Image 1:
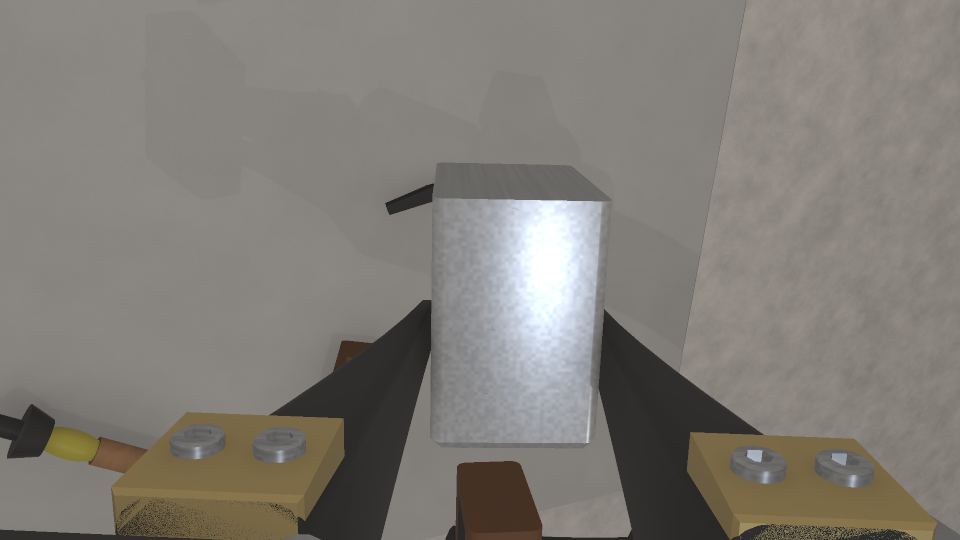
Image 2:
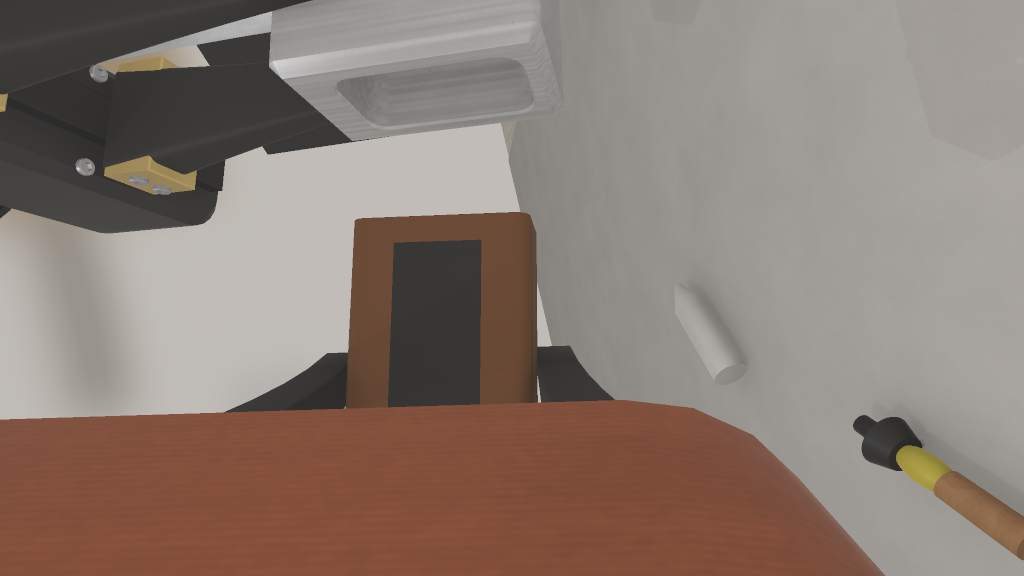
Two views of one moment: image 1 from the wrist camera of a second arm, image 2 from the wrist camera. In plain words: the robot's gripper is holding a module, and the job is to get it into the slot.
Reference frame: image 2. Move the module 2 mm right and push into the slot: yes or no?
No. That move goes the wrong way. Turn the module 5 degrees counterclockwise, as seen from its back end. Move the module 2 mm left. Then guide it straight in.

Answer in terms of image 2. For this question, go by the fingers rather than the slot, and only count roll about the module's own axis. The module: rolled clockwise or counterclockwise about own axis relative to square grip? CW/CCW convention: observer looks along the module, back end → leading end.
Counterclockwise
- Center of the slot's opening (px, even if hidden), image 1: (503, 394)
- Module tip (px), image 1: (496, 493)
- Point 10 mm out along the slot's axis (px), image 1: (502, 432)
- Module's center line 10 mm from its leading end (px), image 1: (495, 529)
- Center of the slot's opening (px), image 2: (438, 97)
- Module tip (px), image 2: (448, 228)
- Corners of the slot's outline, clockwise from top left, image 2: (327, 83), (517, 55), (537, 110), (375, 130)
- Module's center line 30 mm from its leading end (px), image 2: (445, 379)
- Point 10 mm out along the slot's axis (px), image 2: (438, 142)
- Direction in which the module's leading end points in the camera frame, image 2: [0.00, -0.98, 0.18]
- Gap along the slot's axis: 28 mm
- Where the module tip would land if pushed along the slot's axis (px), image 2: (448, 98)
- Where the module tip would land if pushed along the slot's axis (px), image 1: (500, 390)
